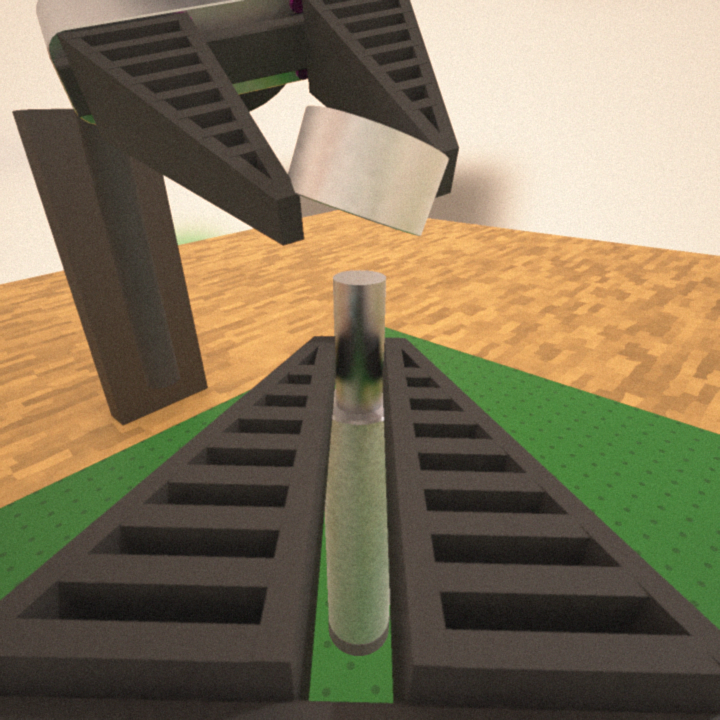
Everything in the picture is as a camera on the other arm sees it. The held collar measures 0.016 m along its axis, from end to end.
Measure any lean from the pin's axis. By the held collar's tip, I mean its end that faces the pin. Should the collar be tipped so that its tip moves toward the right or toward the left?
Its tip should move toward the right.
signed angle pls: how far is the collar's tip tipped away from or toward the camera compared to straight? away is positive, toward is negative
-7.1°
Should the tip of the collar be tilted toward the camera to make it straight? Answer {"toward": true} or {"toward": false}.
{"toward": false}
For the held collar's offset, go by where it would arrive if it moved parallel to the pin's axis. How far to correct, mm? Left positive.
-1.4 mm
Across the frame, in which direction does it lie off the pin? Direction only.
left
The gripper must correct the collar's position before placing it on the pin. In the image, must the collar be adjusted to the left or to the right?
To the right
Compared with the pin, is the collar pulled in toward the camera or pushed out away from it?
Pushed out
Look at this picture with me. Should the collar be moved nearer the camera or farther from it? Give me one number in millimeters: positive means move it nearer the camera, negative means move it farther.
+3.5 mm
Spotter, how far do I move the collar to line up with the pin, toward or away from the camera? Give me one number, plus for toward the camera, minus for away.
+3.5 mm
